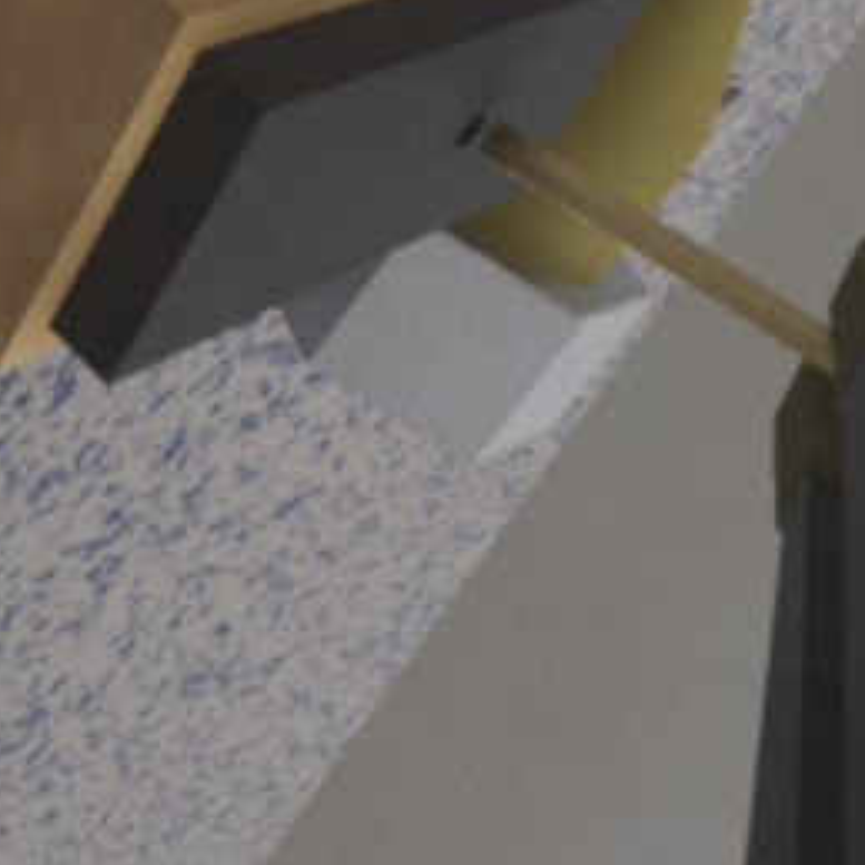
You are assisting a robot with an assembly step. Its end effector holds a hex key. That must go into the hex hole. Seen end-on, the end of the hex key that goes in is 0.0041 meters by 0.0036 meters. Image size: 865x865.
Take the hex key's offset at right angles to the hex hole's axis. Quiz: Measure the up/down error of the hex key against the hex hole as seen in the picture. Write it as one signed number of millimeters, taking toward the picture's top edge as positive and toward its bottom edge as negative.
+0.9 mm
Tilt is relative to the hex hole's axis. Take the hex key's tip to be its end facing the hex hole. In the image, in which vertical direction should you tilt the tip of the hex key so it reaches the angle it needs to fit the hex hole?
Up
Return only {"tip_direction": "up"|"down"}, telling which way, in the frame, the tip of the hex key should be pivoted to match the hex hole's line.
{"tip_direction": "up"}
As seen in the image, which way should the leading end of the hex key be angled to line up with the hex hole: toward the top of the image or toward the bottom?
top
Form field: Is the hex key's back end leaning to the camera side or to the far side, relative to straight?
The back end leans 6° to the camera side.
